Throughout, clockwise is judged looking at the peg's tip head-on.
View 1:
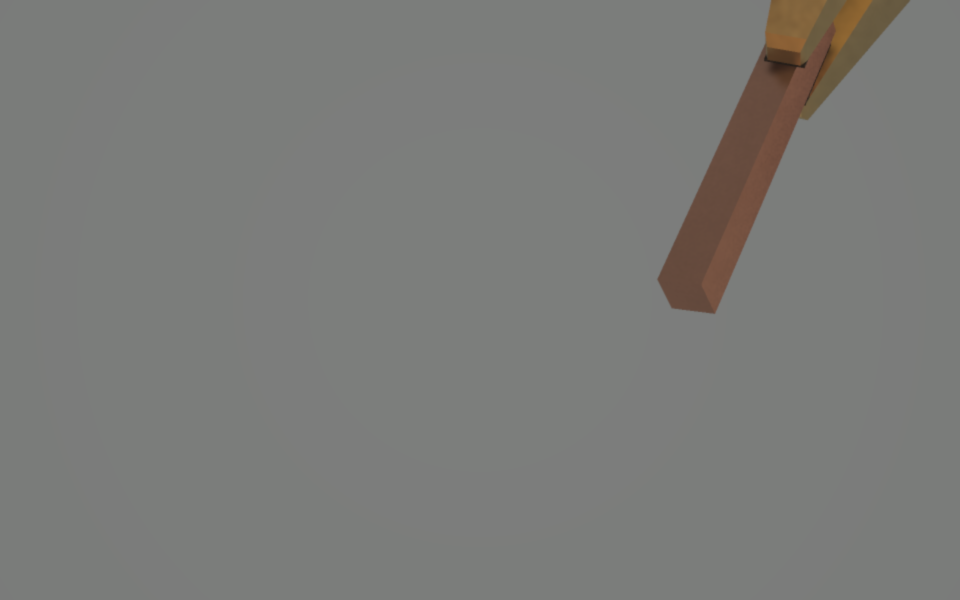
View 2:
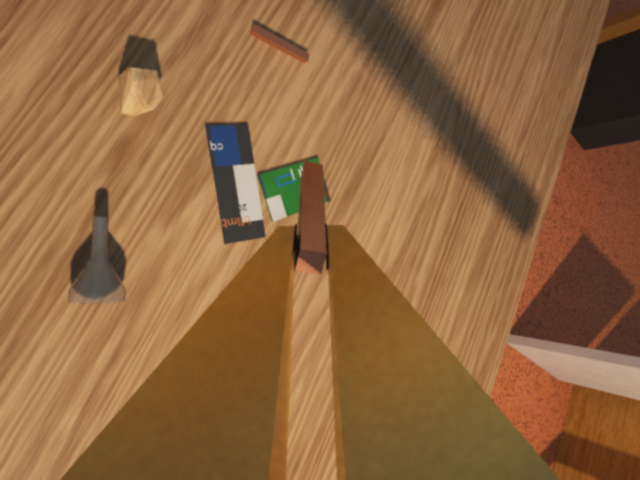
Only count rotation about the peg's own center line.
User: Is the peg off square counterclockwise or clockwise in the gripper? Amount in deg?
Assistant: Counterclockwise, 13°
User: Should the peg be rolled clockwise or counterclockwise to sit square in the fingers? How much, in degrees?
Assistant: Clockwise, 13°
